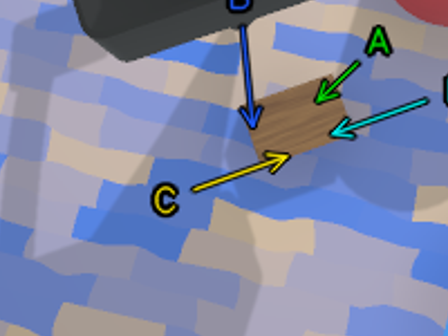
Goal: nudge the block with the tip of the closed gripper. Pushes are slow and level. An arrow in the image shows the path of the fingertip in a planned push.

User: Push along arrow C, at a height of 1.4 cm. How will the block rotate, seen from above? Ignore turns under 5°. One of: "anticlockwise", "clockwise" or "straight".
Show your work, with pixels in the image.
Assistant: The push goes from (193, 189) to (286, 156).
In the image, it goes mostly right.
The center of mass is at (295, 121).
The push's line passes below the center of mass.
Pushing right, below the center of mass, turns it counterclockwise.
Answer: anticlockwise
